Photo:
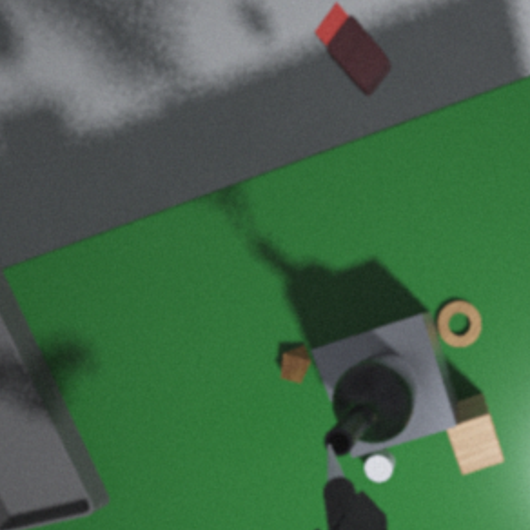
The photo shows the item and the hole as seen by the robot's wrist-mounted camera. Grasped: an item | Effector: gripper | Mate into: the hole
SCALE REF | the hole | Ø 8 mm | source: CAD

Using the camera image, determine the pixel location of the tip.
(329, 446)
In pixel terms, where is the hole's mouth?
(338, 442)
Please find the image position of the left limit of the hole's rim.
(327, 442)
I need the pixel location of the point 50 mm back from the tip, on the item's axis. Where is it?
(339, 492)
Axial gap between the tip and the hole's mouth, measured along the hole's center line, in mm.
6.8 mm
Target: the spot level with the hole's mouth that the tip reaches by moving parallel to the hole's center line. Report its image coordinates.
(333, 441)
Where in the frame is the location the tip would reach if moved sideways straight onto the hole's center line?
(334, 447)
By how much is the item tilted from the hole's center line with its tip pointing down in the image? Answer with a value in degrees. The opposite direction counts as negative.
-0.3
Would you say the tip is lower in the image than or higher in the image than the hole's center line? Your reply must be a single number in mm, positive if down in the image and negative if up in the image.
-0.3
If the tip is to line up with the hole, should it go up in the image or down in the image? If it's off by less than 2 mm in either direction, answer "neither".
neither
